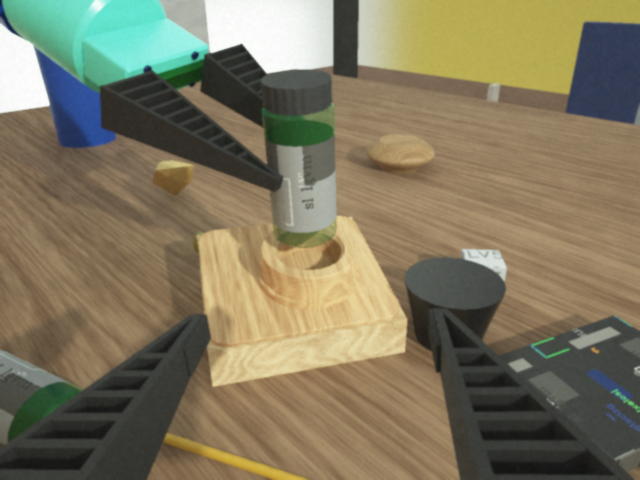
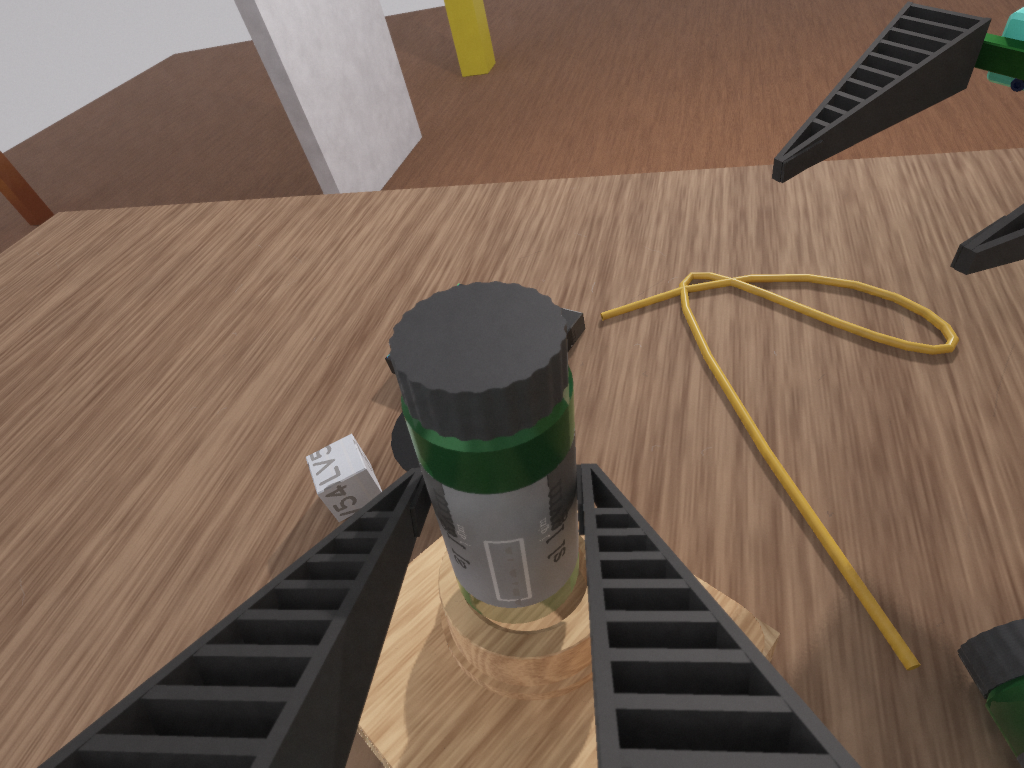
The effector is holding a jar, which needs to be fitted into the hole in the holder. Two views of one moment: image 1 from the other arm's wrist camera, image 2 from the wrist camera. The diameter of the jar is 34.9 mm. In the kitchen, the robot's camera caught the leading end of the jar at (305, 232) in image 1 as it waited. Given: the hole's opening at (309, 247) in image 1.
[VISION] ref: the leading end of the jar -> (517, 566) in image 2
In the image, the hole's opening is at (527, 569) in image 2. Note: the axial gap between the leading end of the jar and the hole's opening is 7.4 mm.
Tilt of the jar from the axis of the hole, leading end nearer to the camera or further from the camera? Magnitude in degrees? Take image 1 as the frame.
Nearer, 2.2°
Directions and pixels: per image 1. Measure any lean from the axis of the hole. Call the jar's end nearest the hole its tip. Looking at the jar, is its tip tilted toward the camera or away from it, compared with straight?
toward
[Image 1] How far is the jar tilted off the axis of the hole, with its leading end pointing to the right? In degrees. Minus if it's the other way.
3.3
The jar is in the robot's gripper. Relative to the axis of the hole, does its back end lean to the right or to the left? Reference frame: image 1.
Left
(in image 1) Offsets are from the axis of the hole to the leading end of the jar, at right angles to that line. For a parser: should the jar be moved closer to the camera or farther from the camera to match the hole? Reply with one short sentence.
It should be moved closer to the camera.
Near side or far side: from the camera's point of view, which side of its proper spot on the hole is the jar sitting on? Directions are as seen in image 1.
Far side
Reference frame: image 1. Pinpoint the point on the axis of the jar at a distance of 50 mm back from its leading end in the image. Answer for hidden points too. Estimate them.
(300, 148)
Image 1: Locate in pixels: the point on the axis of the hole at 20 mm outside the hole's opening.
(309, 217)
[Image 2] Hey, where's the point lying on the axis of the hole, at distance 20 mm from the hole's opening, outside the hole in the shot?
(521, 527)
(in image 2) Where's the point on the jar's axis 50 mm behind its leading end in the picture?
(498, 453)
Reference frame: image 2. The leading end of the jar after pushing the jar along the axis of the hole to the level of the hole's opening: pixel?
(519, 581)
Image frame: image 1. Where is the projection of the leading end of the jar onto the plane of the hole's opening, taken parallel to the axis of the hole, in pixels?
(305, 243)
